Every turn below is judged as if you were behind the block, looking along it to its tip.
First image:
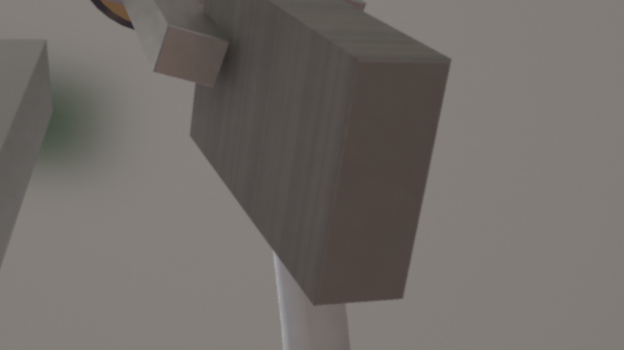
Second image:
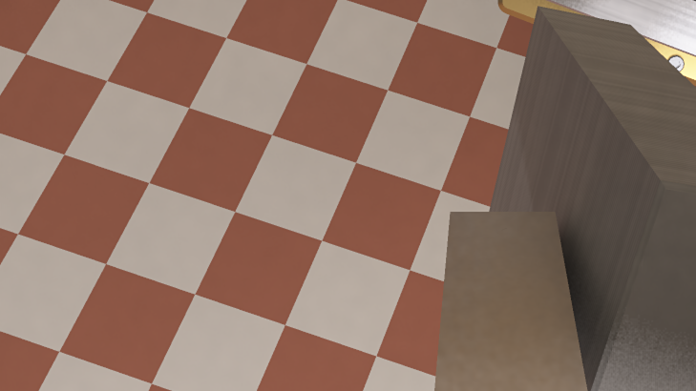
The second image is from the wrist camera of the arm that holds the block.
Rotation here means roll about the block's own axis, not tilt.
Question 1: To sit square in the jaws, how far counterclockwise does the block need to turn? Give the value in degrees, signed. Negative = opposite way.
12

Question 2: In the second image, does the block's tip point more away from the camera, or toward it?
Away
